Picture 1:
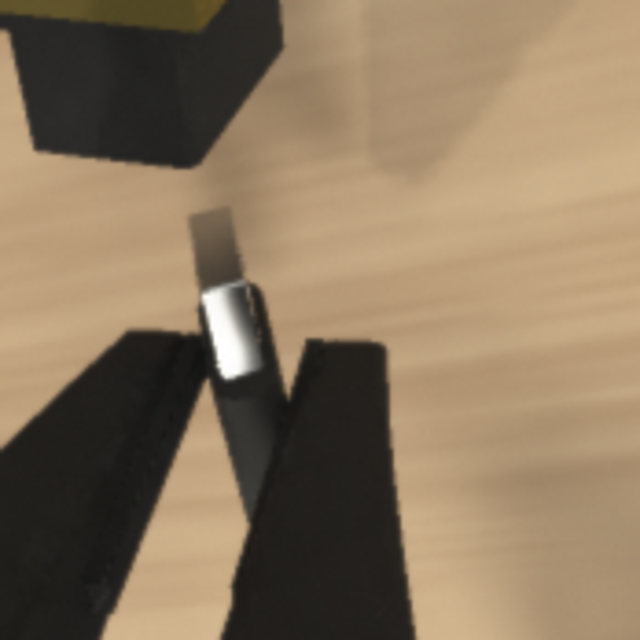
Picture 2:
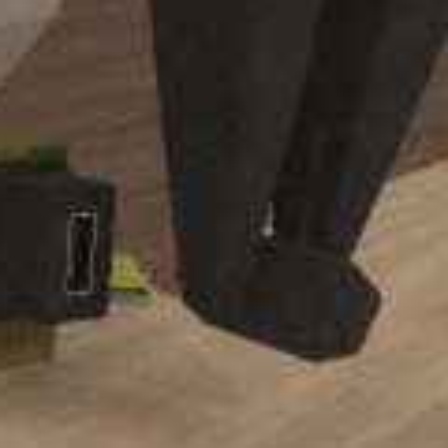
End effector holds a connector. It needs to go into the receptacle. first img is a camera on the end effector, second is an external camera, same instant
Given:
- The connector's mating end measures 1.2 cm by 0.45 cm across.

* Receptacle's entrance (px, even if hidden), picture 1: (167, 93)
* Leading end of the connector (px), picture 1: (215, 246)
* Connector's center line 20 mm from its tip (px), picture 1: (249, 385)
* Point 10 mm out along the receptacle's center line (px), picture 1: (180, 181)
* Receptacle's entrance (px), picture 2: (80, 254)
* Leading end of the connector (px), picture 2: (166, 255)
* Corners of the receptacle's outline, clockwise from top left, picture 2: (71, 217), (94, 214), (89, 290), (66, 293)
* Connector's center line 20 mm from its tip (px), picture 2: (261, 288)
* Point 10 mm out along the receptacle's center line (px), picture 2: (124, 264)
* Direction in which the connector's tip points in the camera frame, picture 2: [-0.76, -0.24, 0.61]
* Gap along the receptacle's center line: 15.8 mm
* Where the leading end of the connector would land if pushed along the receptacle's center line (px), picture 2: (97, 239)
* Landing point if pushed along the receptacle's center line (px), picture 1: (196, 109)

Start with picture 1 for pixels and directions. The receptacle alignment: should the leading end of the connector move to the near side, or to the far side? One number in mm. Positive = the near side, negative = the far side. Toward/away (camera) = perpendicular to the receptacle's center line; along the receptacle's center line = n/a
-3.7

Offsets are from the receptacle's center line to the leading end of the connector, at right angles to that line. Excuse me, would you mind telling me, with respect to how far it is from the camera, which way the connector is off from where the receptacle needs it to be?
Too near the camera

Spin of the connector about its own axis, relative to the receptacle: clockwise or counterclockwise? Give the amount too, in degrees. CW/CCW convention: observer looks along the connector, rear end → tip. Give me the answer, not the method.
29° clockwise

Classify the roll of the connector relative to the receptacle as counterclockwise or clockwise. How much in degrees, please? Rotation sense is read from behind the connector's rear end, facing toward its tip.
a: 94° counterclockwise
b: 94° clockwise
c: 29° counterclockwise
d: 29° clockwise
d

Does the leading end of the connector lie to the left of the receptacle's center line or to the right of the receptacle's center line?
Right

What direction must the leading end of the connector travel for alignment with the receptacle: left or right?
Left

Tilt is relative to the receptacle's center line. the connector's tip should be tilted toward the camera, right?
no

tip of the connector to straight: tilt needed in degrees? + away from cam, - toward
+3°

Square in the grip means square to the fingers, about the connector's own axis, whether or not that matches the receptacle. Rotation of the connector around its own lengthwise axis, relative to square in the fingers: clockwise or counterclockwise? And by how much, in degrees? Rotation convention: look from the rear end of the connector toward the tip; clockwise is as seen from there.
22° clockwise

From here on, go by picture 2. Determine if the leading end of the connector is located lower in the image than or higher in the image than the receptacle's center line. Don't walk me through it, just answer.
Higher
